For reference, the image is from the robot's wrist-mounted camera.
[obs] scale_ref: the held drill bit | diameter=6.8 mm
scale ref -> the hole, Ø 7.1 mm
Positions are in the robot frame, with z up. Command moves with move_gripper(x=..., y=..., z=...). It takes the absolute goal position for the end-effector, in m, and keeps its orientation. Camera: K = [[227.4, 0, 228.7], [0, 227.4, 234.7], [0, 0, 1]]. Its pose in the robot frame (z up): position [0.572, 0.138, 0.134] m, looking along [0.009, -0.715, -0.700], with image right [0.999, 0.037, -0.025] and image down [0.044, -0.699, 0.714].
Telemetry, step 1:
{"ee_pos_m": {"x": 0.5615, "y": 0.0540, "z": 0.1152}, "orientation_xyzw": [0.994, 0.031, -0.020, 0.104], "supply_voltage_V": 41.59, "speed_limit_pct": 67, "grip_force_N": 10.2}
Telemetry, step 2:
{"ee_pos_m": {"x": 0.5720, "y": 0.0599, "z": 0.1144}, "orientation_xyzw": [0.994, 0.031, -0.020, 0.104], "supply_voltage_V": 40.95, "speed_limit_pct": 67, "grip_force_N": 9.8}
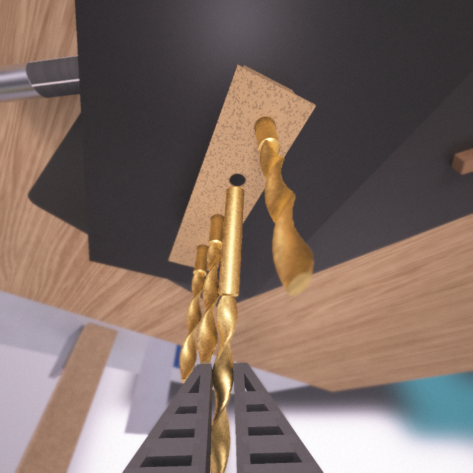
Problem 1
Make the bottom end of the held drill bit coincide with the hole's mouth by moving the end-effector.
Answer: move_gripper(x=0.5730, y=0.0554, z=0.1020)
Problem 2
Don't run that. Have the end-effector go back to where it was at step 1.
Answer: move_gripper(x=0.5615, y=0.0540, z=0.1152)
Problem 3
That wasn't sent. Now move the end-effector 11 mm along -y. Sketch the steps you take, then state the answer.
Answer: Now at {"x": 0.5720, "y": 0.0599, "z": 0.1144}
Move by {"x": 0.0000, "y": -0.0110, "z": 0.0000}
x: 0.5720 + 0.0000 = 0.5720
y: 0.0599 - 0.0110 = 0.0489
z: 0.1144 + 0.0000 = 0.1144
Answer: move_gripper(x=0.5720, y=0.0489, z=0.1144)
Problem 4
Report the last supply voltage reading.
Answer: 40.95 V
